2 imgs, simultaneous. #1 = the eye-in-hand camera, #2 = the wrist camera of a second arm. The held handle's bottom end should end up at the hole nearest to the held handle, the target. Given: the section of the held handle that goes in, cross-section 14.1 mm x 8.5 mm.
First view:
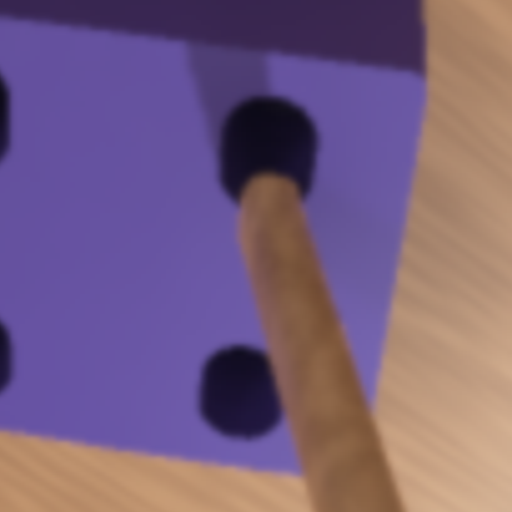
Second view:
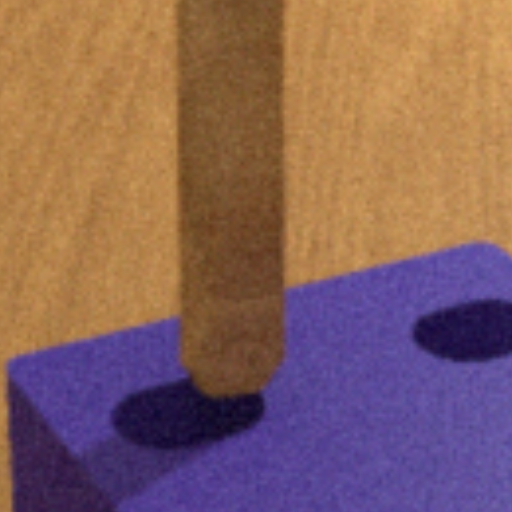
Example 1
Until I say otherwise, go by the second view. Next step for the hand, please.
Swing the held handle's rear end 19° toward the camera, pivoting on its leading end. Move the held handle 0.55 cm left and 0.29 cm toward the camera. Then push it straight in.
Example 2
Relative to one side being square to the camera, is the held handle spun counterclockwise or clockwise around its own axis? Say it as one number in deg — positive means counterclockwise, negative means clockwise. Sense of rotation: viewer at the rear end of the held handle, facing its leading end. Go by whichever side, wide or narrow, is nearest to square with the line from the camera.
27
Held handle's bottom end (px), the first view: (262, 197)
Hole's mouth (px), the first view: (267, 156)
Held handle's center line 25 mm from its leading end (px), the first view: (296, 312)
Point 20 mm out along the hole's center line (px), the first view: (253, 225)
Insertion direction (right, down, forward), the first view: [0.04, -0.42, 0.91]
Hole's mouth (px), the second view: (189, 411)
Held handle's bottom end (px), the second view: (233, 389)
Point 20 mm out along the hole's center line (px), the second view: (190, 274)
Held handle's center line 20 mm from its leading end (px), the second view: (232, 236)
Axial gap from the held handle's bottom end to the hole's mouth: 0.15 cm
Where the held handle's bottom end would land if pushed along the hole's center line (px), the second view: (232, 399)
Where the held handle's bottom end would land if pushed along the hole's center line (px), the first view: (263, 192)
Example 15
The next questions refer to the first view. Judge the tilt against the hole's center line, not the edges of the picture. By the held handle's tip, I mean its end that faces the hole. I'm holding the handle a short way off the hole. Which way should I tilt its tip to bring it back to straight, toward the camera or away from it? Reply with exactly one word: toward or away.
away
